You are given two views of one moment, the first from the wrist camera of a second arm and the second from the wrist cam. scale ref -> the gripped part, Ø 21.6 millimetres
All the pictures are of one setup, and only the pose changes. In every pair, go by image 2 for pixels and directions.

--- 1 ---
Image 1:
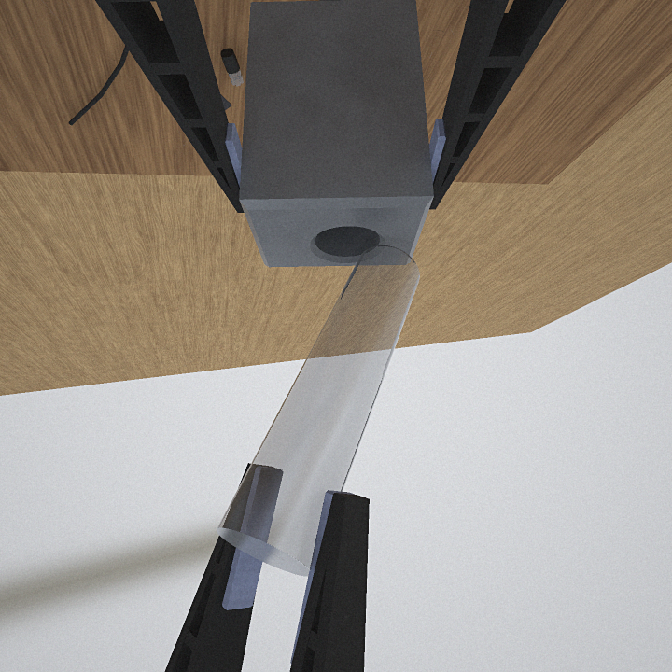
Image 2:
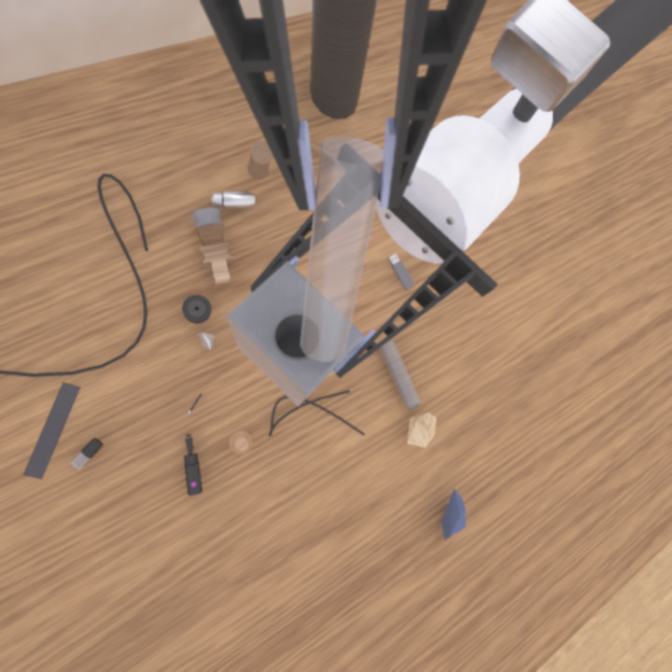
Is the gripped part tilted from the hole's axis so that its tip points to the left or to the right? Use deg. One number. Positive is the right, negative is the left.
0

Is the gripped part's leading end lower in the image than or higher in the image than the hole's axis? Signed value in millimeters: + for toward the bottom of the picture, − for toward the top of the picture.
8

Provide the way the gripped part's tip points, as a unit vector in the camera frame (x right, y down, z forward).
[-0.13, 0.70, 0.70]

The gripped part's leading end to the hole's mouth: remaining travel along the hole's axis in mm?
11 mm

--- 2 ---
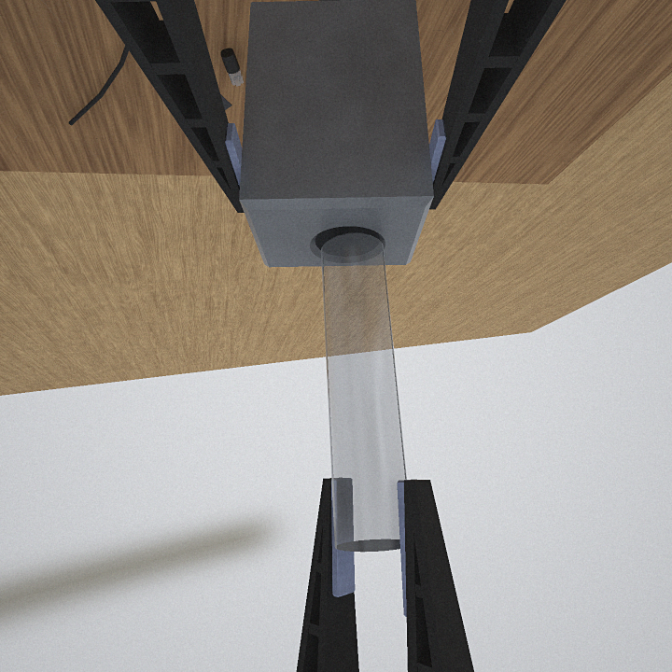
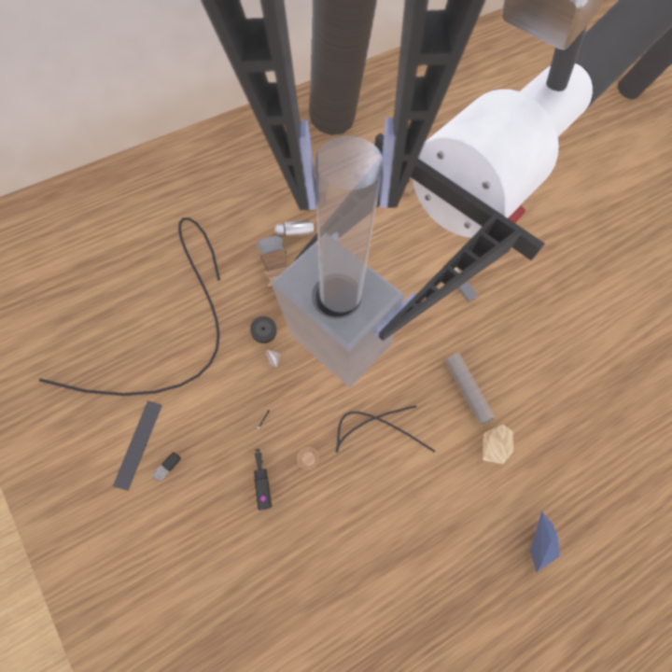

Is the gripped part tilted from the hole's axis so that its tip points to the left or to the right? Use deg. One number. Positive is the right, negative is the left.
-3

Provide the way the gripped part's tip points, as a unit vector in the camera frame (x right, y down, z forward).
[-0.02, 0.35, 0.94]

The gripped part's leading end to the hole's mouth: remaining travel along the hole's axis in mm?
2 mm

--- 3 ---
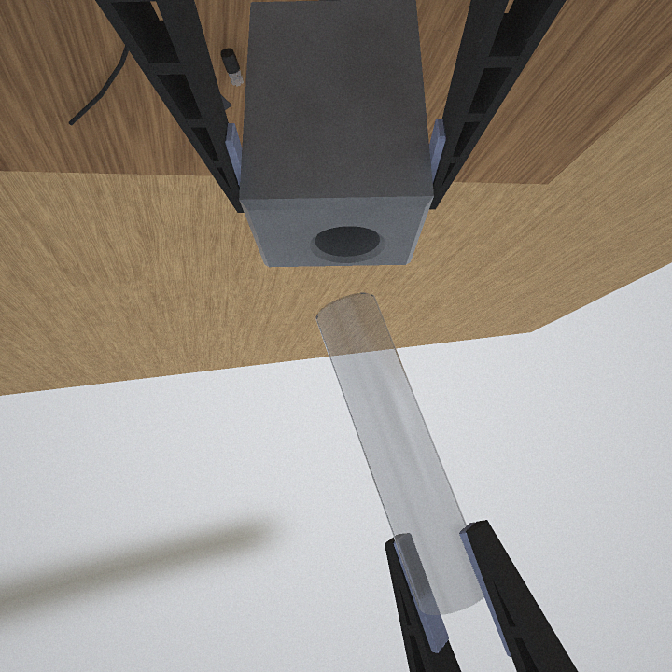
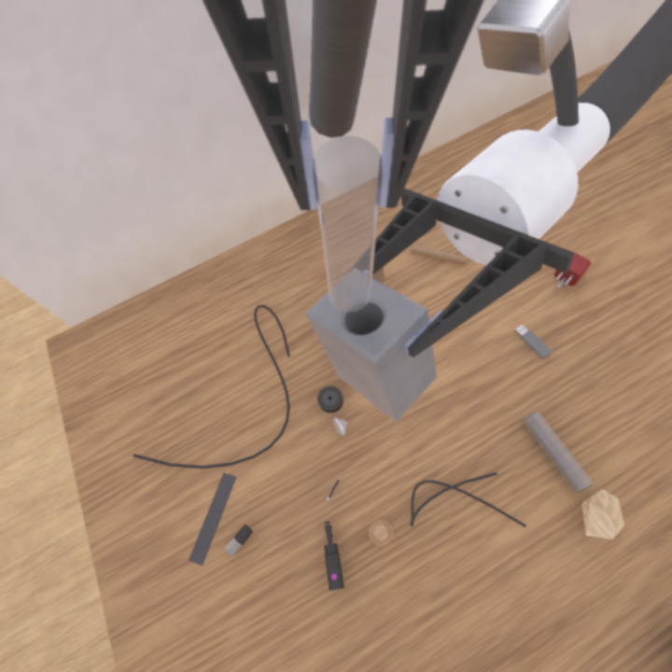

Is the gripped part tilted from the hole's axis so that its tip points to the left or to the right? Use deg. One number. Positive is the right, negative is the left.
-8

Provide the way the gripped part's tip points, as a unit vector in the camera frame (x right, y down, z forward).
[0.04, 0.35, 0.94]

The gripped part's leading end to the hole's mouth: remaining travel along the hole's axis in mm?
21 mm

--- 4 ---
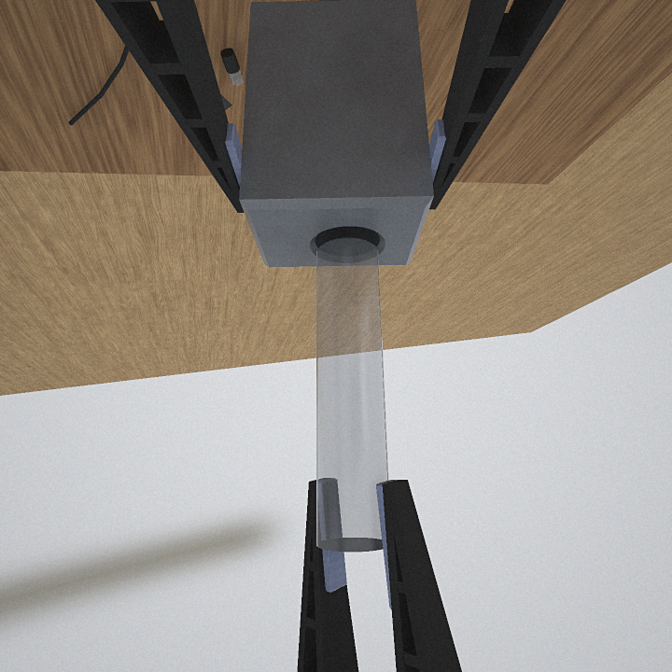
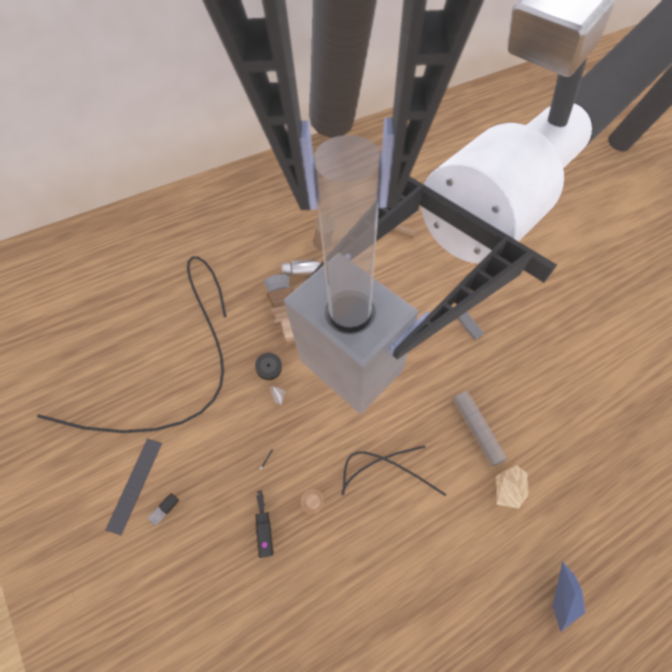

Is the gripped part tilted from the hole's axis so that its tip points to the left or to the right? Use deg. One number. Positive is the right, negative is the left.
0

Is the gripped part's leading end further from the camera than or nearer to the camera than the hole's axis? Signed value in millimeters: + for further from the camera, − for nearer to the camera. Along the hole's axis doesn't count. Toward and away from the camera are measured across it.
0

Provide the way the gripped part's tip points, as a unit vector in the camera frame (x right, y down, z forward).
[0.04, 0.46, 0.89]

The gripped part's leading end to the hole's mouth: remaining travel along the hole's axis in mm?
2 mm

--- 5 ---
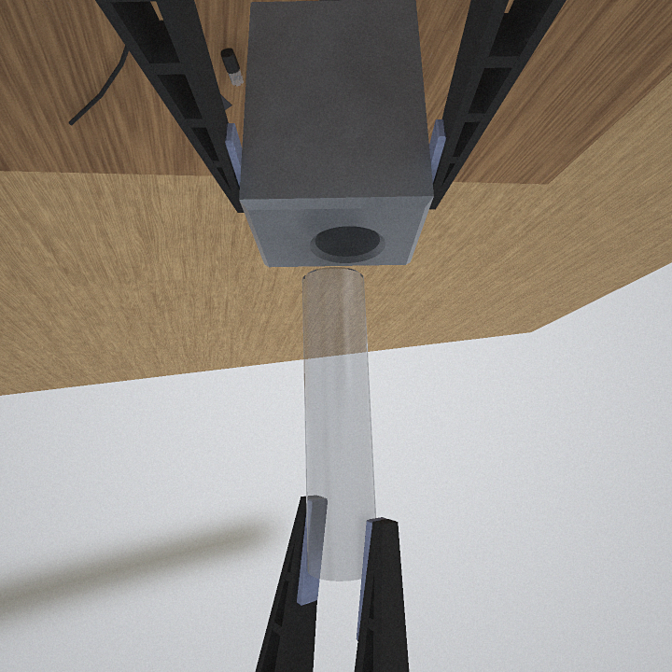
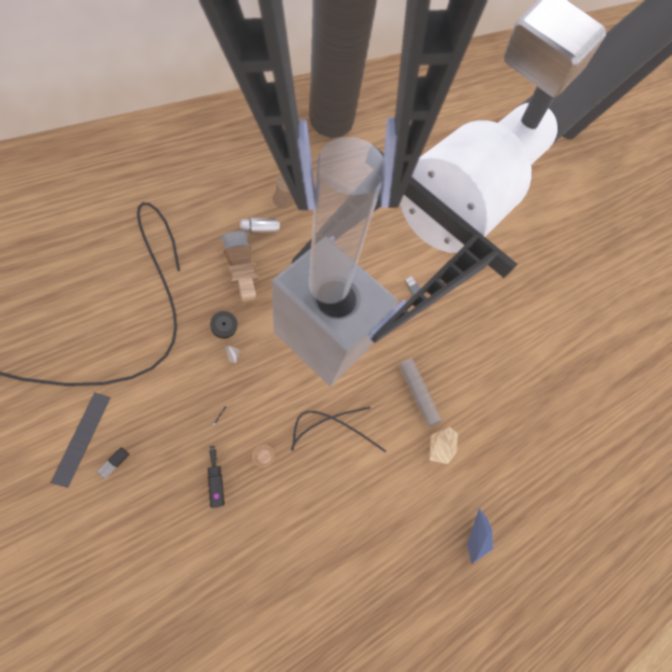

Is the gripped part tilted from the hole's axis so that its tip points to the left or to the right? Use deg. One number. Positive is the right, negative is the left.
1

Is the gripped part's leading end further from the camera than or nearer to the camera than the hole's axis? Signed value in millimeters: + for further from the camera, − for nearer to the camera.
1

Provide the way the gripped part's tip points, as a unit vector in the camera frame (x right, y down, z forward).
[-0.09, 0.29, 0.95]

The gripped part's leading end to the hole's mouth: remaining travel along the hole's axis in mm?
11 mm

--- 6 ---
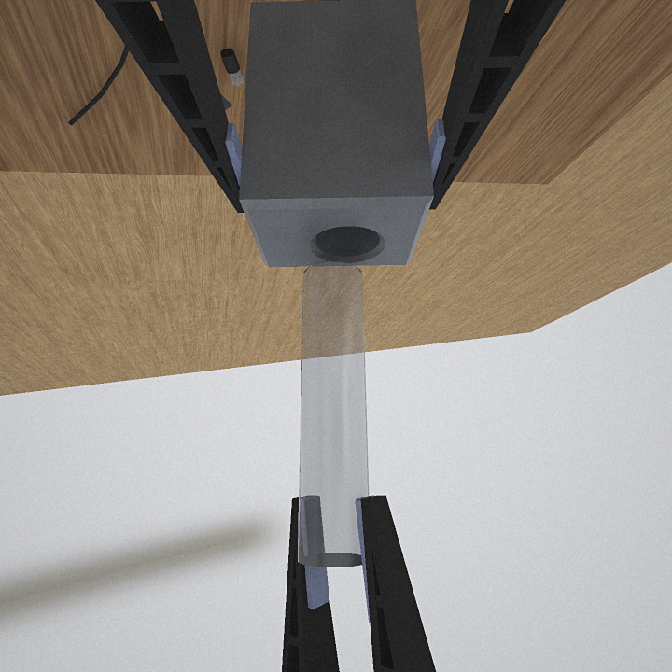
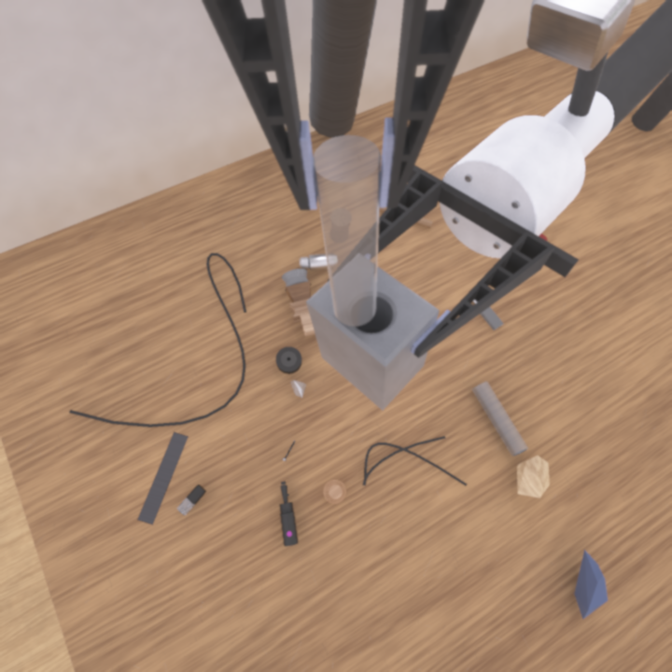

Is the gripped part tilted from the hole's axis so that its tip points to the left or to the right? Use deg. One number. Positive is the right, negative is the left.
-1

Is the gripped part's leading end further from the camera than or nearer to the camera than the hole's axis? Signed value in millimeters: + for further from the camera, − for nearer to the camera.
-1

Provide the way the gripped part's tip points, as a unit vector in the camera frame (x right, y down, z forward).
[0.07, 0.46, 0.89]

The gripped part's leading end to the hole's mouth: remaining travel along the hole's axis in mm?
7 mm
